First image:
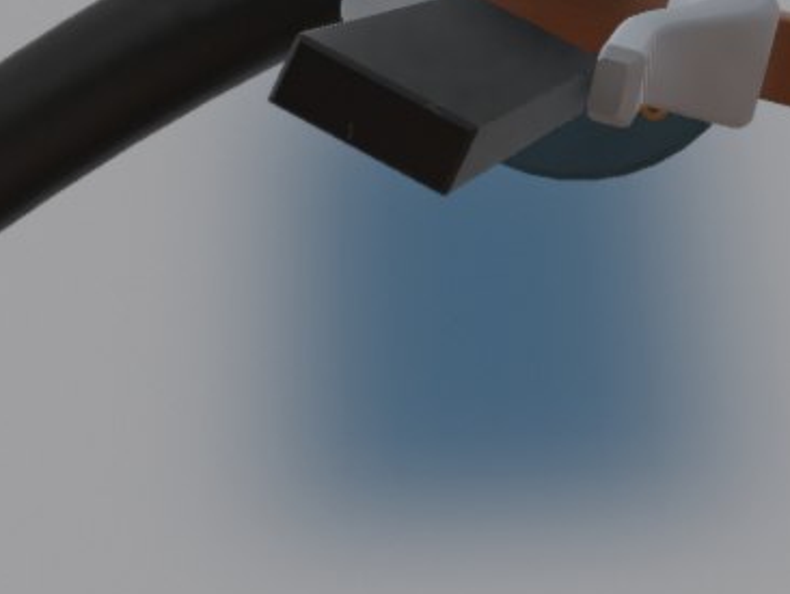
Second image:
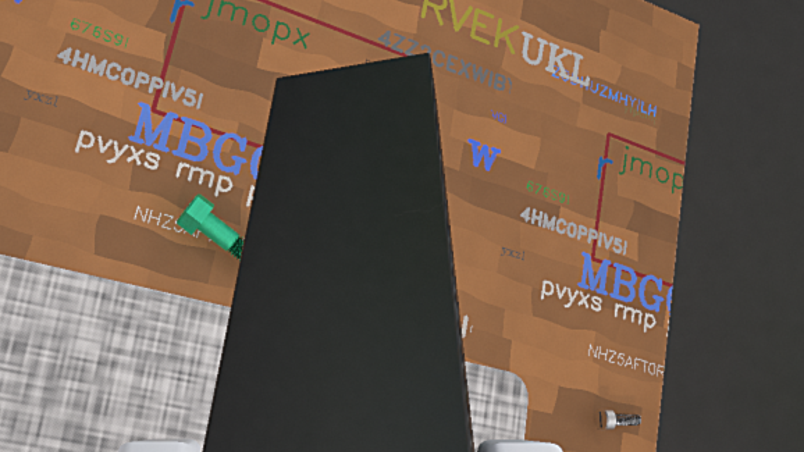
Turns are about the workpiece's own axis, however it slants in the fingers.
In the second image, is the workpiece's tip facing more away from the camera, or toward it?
away

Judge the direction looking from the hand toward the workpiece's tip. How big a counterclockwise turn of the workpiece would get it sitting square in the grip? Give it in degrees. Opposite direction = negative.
-12

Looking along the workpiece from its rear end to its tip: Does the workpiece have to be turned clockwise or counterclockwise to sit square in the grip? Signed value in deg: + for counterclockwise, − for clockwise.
-12
